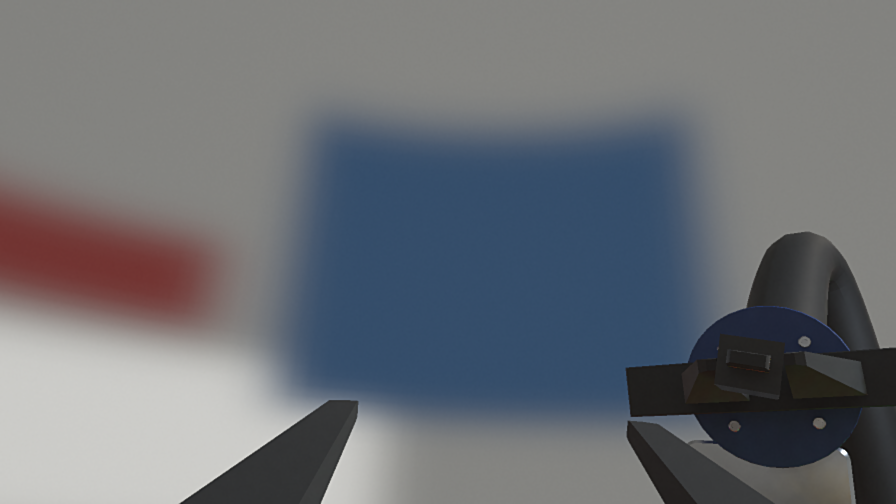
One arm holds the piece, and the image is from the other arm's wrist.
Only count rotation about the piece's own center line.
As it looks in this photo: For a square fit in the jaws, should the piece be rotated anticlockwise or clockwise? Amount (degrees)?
anticlockwise, 14°

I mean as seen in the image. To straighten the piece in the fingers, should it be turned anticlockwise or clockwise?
anticlockwise

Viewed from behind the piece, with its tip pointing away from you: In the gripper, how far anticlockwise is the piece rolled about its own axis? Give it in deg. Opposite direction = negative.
14
